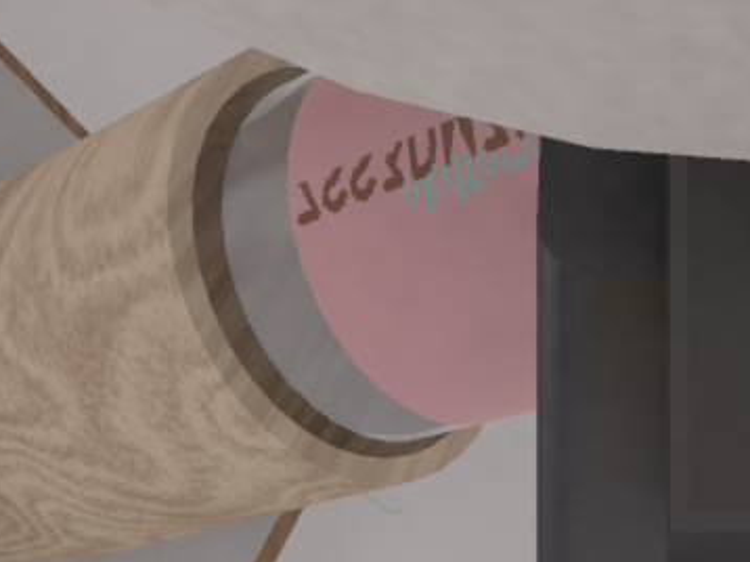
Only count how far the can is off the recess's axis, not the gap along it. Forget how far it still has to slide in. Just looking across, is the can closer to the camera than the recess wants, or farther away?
closer
